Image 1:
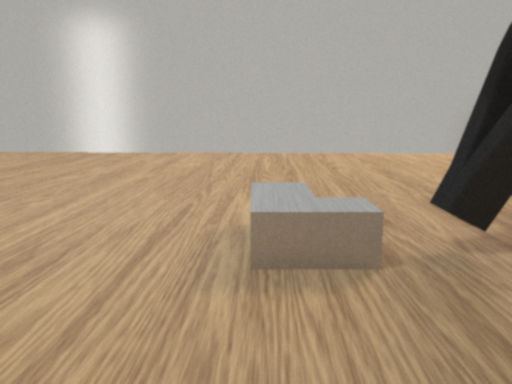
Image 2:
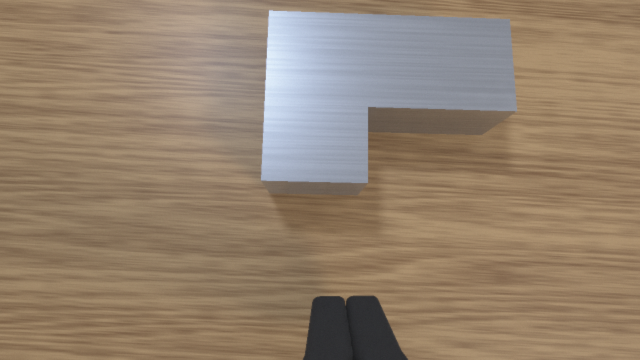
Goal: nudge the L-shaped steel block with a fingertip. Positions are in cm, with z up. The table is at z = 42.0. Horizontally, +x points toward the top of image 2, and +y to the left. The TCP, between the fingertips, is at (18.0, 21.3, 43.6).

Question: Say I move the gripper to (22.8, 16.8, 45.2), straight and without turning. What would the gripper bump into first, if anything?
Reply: Nothing

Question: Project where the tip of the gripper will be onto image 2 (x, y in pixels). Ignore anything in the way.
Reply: (518, 144)

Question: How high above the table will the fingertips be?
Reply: 3.2 cm

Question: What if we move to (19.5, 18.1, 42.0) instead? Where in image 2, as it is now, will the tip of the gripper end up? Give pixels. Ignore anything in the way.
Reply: (435, 268)

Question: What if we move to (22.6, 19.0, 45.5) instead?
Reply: (437, 148)

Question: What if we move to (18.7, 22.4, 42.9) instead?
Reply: (303, 296)
